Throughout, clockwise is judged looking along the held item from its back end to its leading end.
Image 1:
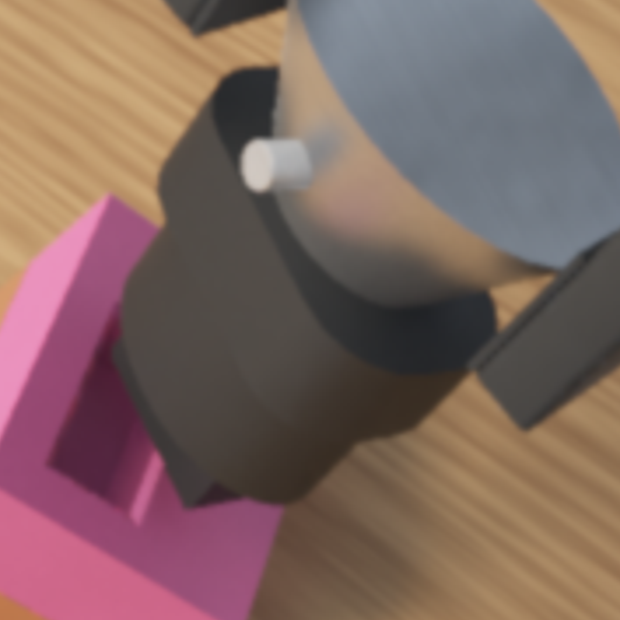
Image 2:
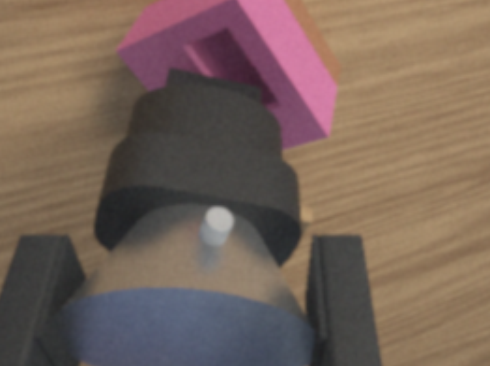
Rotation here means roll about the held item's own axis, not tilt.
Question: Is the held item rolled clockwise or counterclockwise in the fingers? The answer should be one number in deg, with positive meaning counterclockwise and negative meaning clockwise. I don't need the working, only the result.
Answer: -17

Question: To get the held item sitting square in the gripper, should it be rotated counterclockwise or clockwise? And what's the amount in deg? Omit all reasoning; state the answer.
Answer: counterclockwise, 17°
